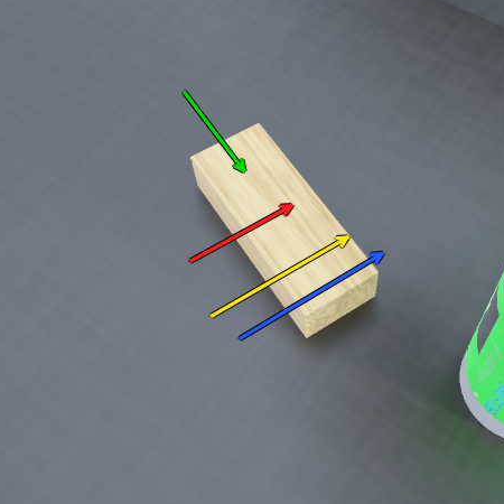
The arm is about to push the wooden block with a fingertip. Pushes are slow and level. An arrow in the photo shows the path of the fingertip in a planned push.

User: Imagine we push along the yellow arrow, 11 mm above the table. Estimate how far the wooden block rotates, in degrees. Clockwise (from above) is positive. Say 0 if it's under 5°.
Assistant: -42
